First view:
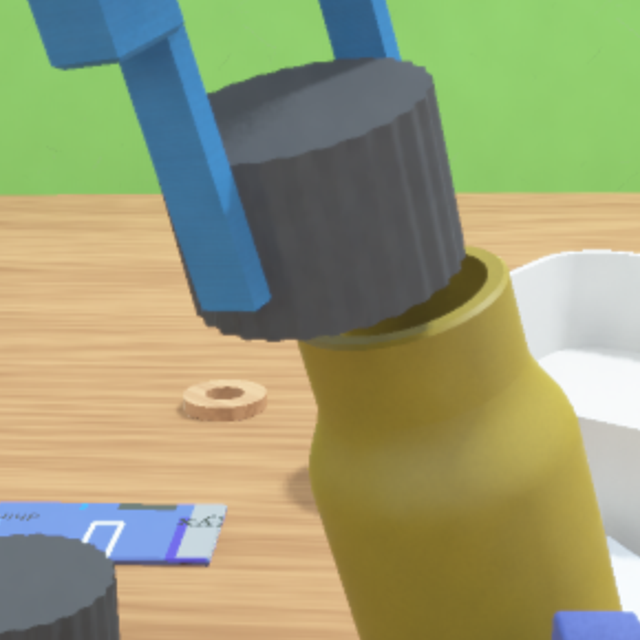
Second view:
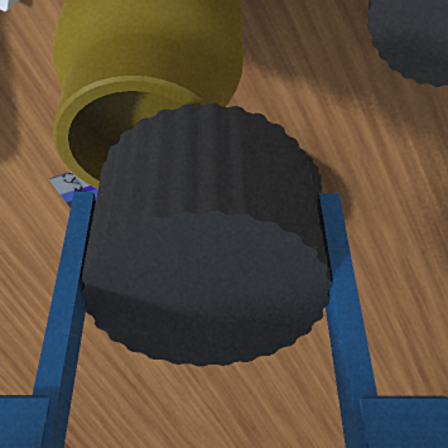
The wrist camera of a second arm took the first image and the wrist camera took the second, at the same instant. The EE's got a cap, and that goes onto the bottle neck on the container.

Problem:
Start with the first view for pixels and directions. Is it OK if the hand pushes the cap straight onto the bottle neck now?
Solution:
No. Tilt the cap's back end 3.0° left and 2.7° away from the camera, pivoting on its leading end. Move the cap 10.3 mm right and 11.4 mm away from the camera. Then slide it straight on.
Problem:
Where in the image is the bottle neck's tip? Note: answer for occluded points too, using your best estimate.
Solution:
(398, 291)
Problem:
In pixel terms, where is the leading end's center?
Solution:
(328, 272)
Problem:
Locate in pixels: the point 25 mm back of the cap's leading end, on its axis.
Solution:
(294, 129)
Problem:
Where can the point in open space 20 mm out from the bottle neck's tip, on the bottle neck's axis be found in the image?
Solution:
(368, 186)
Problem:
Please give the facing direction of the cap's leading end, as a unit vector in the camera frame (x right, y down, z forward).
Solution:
[0.22, 0.89, 0.40]
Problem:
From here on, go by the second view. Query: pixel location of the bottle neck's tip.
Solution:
(139, 145)
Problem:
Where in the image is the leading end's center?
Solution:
(206, 187)
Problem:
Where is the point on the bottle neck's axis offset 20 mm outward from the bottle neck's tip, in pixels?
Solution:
(131, 213)
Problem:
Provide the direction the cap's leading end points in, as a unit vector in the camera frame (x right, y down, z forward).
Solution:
[-0.01, -0.63, 0.78]
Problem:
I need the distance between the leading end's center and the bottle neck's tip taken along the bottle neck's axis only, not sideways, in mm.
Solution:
11.6 mm
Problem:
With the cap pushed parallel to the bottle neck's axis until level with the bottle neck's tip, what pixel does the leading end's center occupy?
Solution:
(206, 149)
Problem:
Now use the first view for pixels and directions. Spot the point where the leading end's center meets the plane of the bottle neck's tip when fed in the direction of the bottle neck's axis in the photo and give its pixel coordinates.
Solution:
(347, 334)
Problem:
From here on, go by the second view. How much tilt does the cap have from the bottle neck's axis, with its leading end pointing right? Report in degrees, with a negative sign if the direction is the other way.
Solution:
0.0
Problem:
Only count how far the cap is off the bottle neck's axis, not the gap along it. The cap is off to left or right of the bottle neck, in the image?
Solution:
Right
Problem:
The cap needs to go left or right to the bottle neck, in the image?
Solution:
Left
